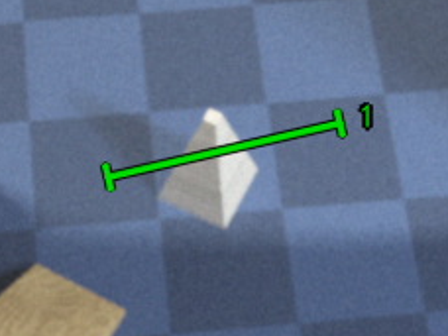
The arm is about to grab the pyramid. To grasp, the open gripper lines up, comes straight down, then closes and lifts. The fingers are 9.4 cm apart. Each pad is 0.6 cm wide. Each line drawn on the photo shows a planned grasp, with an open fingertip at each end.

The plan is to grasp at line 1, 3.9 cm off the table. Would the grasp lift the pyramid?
No
